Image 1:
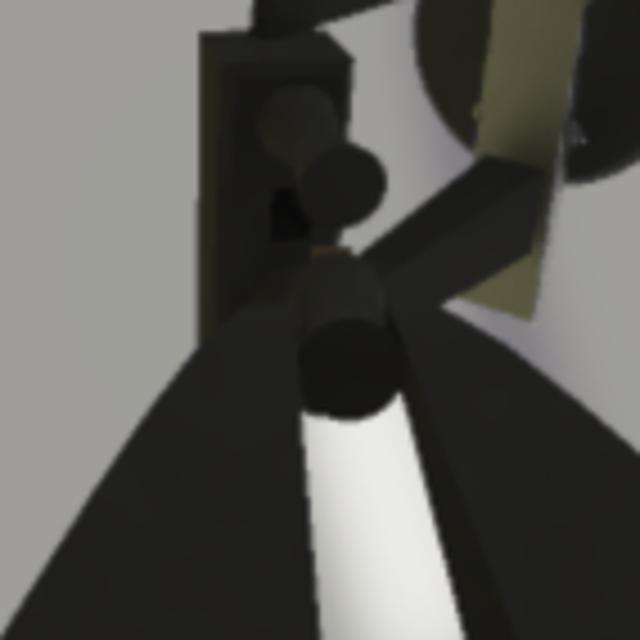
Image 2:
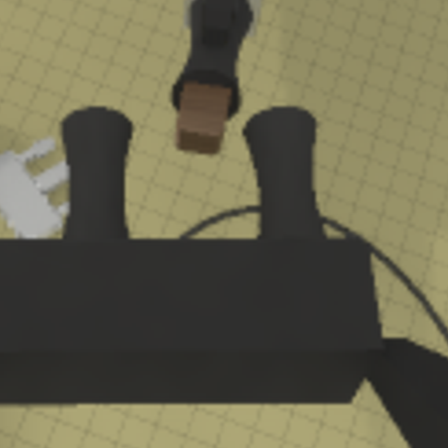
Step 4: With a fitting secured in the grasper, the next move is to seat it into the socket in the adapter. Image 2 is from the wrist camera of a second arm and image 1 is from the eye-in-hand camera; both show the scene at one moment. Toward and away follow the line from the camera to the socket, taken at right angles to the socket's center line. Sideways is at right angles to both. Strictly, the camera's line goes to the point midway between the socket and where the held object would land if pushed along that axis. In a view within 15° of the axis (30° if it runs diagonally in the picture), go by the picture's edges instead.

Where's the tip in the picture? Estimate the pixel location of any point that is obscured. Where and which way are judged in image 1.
[330, 270]
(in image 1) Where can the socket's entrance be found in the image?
[292, 214]
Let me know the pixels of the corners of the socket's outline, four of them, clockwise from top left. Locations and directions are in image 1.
[272, 188], [314, 186], [311, 239], [269, 242]
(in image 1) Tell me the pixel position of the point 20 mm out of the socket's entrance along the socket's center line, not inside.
[332, 284]
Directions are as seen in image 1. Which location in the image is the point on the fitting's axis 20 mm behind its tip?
[342, 328]
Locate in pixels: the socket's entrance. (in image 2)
[195, 261]
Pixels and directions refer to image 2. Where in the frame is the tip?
[197, 143]
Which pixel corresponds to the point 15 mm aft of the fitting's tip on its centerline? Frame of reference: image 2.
[209, 78]
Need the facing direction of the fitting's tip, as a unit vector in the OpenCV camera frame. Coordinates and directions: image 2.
[-0.17, 0.75, -0.63]
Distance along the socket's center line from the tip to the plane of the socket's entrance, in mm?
18.9 mm
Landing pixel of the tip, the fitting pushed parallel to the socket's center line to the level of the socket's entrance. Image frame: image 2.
[204, 261]
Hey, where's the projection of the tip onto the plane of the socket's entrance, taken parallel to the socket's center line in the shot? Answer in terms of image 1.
[292, 206]
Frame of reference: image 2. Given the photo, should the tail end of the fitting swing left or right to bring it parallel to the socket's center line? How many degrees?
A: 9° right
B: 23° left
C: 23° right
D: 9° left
D
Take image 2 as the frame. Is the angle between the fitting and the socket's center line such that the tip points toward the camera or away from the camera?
toward
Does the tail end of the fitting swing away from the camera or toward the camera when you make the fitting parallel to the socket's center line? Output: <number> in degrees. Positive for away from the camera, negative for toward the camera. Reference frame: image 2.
-14
